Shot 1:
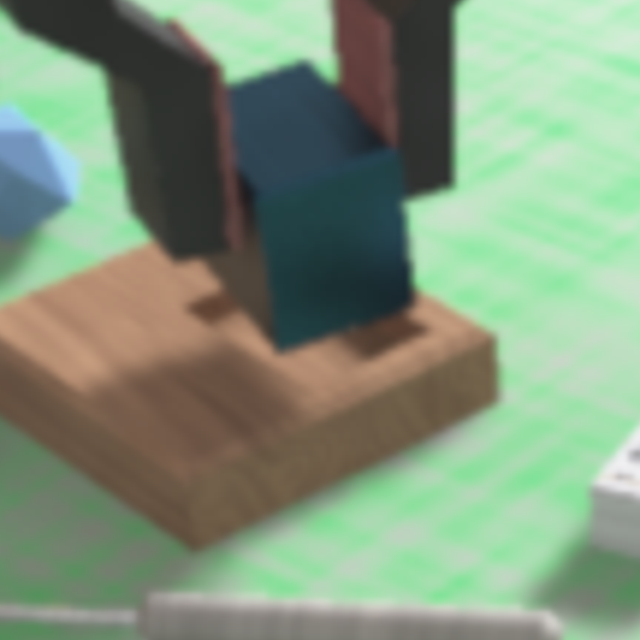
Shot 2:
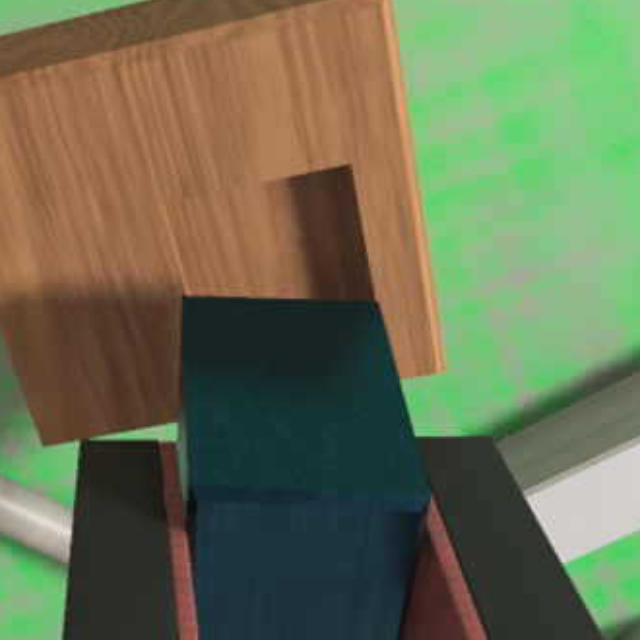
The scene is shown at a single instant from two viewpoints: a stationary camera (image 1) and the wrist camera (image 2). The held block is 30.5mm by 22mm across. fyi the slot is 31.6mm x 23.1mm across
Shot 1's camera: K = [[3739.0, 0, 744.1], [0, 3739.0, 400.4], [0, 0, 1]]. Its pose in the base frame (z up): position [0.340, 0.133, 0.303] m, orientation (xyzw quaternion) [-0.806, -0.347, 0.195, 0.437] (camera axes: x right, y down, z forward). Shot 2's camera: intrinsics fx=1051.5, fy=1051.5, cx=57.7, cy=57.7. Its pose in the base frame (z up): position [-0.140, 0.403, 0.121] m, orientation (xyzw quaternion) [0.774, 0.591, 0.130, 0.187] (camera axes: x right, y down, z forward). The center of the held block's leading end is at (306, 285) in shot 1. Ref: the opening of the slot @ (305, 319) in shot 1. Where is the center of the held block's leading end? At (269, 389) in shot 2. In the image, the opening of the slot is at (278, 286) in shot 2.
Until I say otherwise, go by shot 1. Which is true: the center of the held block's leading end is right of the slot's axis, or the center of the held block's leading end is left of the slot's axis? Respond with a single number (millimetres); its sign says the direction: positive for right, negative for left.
0
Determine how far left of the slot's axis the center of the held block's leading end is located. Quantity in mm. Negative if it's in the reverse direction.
0
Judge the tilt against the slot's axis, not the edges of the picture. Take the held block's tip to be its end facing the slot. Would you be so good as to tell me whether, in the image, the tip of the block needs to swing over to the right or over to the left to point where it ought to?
It needs to swing 3° over to the left.
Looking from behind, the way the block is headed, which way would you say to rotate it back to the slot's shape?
Counterclockwise.
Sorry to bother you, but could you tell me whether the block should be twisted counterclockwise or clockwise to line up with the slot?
Counterclockwise
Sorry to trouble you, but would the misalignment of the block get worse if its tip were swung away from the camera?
Yes
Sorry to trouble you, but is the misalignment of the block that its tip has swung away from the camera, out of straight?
Yes
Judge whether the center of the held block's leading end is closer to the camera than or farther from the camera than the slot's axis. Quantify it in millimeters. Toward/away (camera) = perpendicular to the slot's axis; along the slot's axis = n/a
8 mm closer
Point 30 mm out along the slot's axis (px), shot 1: (290, 141)
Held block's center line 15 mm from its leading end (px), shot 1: (293, 199)
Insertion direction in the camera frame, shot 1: [0.01, 0.84, 0.54]
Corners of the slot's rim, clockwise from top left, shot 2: (161, 204), (351, 163), (386, 361), (214, 394)
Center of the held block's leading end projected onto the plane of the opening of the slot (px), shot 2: (256, 331)
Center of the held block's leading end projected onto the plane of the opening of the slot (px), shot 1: (311, 346)
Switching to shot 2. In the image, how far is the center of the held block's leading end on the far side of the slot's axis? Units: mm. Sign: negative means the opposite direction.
+7
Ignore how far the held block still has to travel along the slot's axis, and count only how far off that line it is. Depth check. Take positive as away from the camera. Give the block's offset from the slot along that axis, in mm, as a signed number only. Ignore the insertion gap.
+7
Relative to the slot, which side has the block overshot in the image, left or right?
Left
